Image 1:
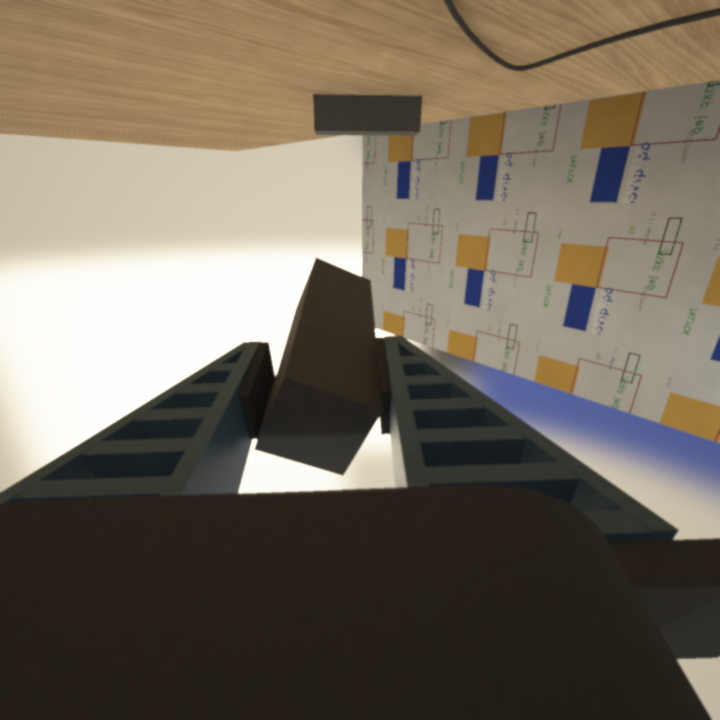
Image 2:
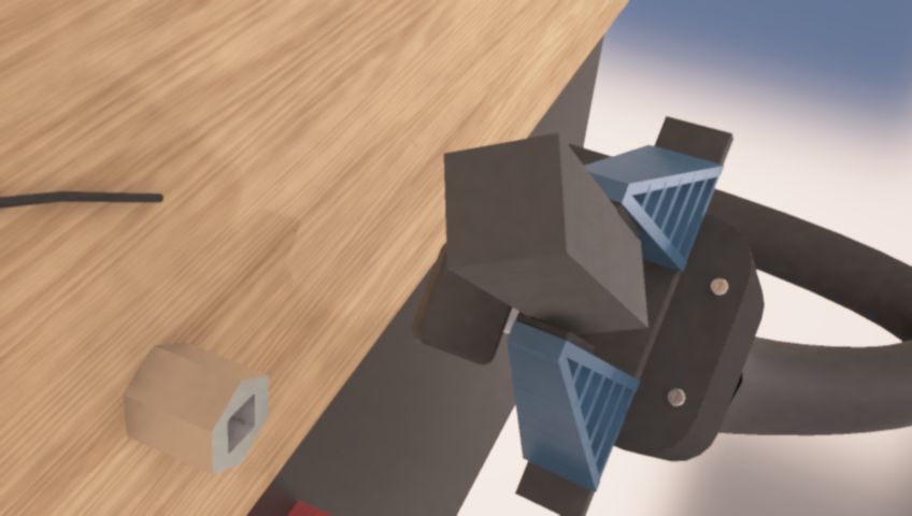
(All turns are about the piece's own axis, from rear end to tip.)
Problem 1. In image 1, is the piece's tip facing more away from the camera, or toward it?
Away

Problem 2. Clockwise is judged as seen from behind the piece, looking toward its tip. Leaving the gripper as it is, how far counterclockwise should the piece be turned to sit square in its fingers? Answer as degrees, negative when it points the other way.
26.2

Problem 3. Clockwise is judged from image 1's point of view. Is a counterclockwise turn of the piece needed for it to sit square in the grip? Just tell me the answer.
Yes

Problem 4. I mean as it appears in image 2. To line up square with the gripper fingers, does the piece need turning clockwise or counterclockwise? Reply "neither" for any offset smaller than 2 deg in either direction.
Clockwise

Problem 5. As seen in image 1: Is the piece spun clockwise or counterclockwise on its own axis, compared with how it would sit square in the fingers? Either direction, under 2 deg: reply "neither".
Clockwise

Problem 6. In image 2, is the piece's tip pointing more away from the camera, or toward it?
Toward
